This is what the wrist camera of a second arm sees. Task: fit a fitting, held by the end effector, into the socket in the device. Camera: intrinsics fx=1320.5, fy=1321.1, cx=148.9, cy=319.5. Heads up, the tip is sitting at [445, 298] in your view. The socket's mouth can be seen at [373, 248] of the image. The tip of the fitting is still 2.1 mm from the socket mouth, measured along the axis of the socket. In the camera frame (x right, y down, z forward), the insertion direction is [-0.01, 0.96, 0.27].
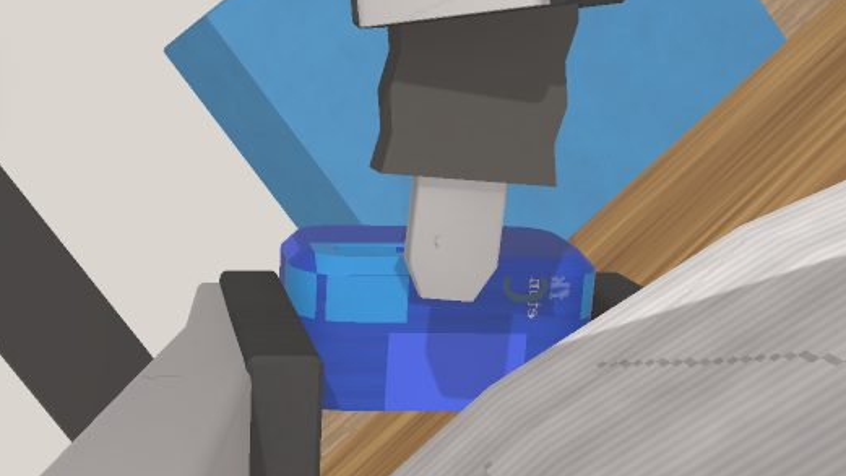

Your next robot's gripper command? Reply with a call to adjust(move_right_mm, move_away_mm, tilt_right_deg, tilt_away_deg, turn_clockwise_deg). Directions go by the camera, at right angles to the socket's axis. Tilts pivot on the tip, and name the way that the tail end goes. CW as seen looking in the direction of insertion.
adjust(-6.8, 27.8, -3, -5, -1)
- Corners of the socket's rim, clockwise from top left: [333, 244], [408, 245], [415, 252], [338, 251]
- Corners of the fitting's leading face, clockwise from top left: [417, 294], [468, 298], [473, 301], [421, 297]
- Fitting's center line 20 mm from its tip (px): [475, 53]
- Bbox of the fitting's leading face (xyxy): [417, 294, 473, 301]
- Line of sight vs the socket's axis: 78°
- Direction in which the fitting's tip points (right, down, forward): [-0.08, 0.98, 0.19]
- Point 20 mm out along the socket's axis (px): [384, 53]
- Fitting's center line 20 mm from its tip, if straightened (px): [462, 53]
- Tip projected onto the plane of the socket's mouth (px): [443, 321]
